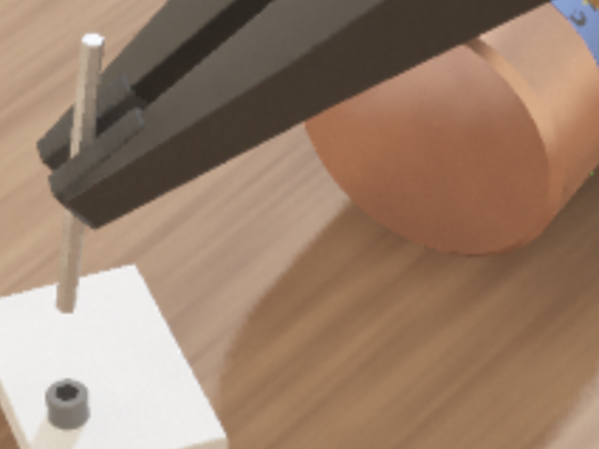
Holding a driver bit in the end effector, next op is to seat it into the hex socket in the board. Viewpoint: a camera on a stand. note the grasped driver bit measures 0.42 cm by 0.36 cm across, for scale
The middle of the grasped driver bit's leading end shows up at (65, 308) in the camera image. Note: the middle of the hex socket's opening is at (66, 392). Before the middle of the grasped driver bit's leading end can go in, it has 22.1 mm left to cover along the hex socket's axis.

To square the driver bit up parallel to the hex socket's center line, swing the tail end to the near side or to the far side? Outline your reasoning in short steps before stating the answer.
Tip at (65, 308)
50 mm back along its center line: (87, 90)
If it were straight, that would be at (51, 103)
The difference has a component of 12.4 px to the far side
At about 3.43 px/mm, that's 12.4 / 3.43 = 3.6 mm
Its tail end leans asin(3.6 / 50) = 4° that way, so its tip points to the near side
So: Near side
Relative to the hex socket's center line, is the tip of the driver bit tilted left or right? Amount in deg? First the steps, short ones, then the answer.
Tip at (65, 308)
50 mm back along its center line: (87, 90)
If it were straight, that would be at (51, 103)
The difference has a component of 37.1 px right
At about 5.55 px/mm, that's 37.1 / 5.55 = 6.7 mm
Its tail end leans asin(6.7 / 50) = 8° that way, so its tip points left
So: 8° left
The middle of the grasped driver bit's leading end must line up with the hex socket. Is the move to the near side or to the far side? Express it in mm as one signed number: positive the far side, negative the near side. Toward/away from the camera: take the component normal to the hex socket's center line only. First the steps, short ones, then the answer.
Tip at (65, 308), hex socket at (66, 392)
Gap along the axis ≈ 22.1 mm
Pushed straight in, it lands at (71, 391)
Its miss has a component of 0.5 px to the far side
Scale that way ≈ 3.6 px/mm
Offset = 0.5 / 3.6 = 0.1 mm
So: -0.1
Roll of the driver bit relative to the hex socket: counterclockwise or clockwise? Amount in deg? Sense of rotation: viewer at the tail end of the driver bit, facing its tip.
Can't tell exactly from this view: somewhere between 17° clockwise and 27° counterclockwise. I'd look again from closer, or from another side.
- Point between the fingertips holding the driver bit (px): (64, 187)
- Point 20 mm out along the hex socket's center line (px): (61, 317)
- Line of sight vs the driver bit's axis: 52°
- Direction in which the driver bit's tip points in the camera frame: [-0.06, 0.84, 0.54]
